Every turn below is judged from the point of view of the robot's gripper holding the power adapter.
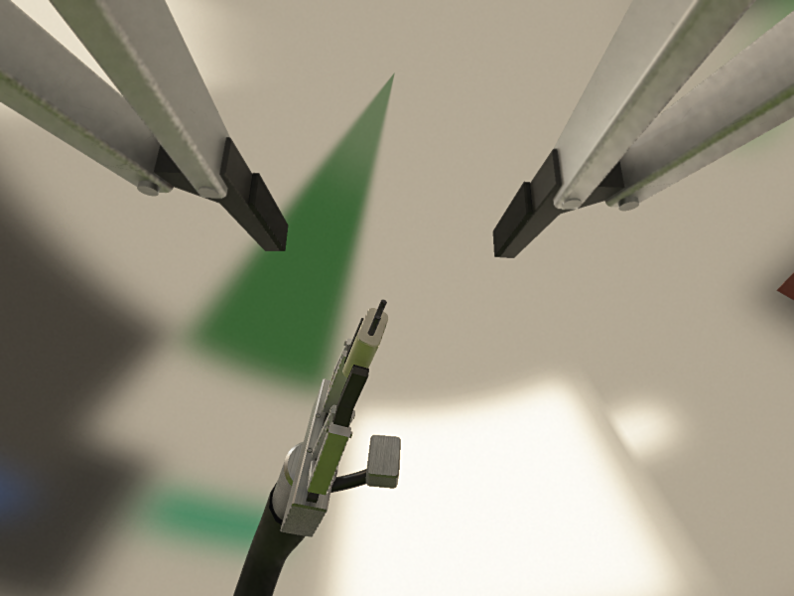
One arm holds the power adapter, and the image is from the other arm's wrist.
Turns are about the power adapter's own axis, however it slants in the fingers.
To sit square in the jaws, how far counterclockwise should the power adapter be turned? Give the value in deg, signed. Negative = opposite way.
-9

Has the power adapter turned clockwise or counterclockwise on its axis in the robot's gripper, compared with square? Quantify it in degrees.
Counterclockwise, 9°
